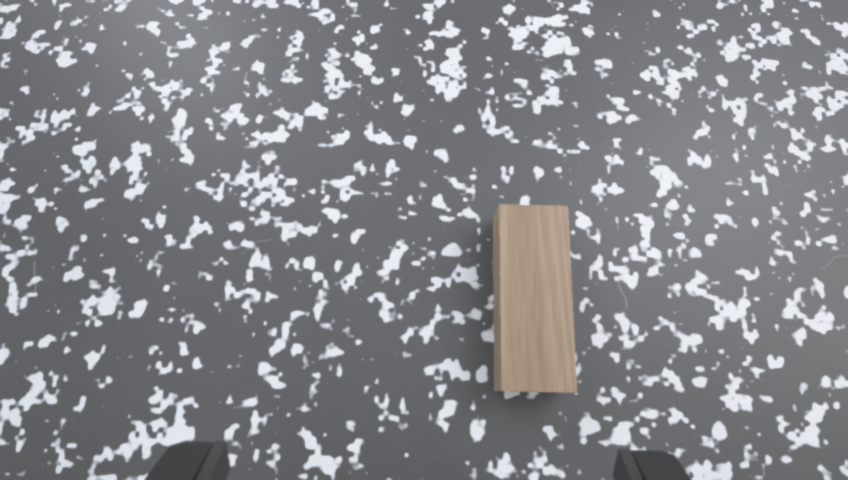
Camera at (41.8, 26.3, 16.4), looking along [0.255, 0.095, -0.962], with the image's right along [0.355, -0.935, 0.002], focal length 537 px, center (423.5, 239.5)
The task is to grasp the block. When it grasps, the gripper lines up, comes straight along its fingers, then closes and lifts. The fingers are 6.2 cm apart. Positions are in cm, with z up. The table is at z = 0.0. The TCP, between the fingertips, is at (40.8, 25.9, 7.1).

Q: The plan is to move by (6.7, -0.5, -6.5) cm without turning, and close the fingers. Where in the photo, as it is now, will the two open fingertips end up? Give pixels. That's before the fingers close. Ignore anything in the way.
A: (412, 219) and (613, 223)

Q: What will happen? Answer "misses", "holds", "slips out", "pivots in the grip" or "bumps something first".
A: holds
